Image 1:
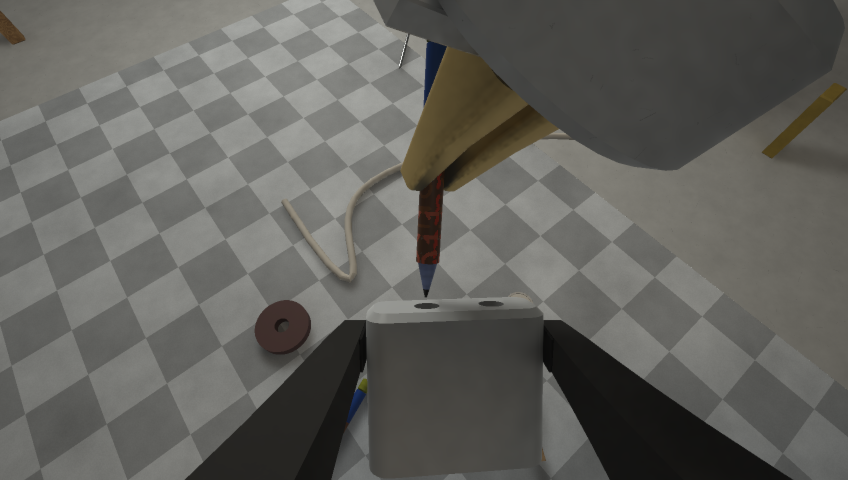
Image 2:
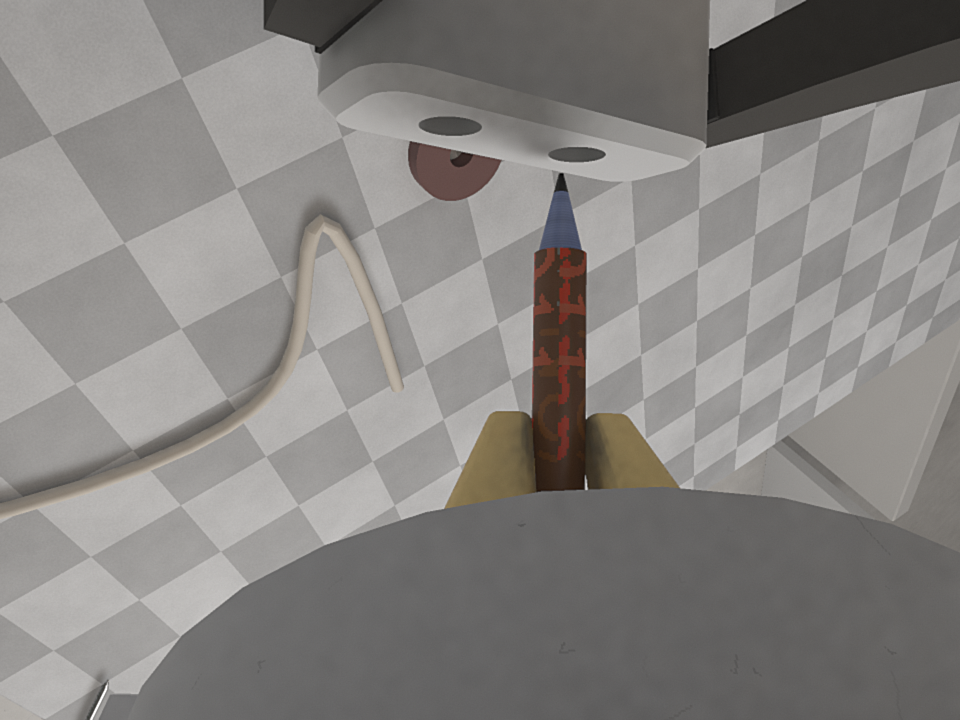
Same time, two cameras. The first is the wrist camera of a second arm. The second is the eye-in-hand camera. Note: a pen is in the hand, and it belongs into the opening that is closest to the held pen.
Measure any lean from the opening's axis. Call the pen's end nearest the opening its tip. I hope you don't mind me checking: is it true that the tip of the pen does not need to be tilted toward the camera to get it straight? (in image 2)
No
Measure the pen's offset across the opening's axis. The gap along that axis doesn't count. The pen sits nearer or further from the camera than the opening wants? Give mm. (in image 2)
Further, 2.6 mm.
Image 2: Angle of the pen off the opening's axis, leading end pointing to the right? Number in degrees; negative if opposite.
-1
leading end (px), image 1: (425, 297)
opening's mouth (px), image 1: (426, 305)
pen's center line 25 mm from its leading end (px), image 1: (429, 223)
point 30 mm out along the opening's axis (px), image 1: (425, 214)
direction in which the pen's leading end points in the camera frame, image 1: [-0.05, 0.99, 0.16]
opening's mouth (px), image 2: (576, 154)
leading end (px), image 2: (561, 173)
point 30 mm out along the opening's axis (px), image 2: (570, 360)
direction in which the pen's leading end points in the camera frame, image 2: [0.02, -0.99, 0.11]
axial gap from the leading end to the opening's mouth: 2.1 mm
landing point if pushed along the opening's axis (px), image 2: (561, 159)
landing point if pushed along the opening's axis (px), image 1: (425, 303)
